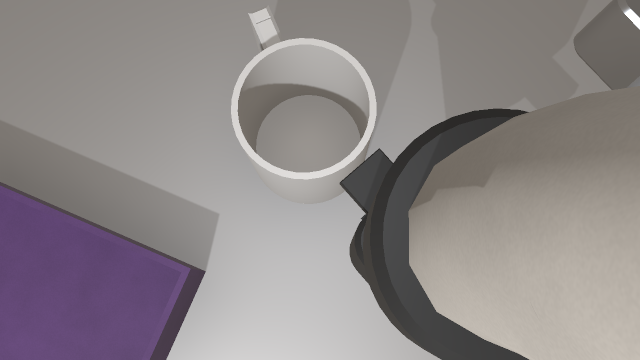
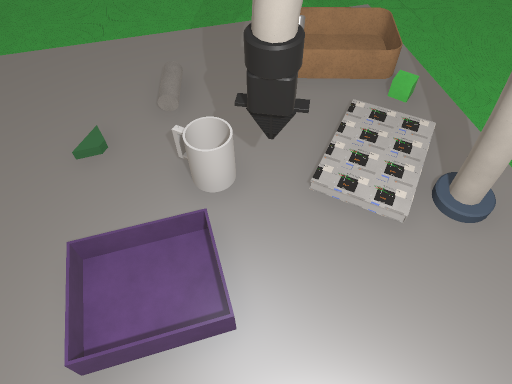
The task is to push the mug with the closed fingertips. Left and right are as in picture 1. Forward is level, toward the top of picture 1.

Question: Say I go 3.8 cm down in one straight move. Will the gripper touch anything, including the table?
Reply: No.
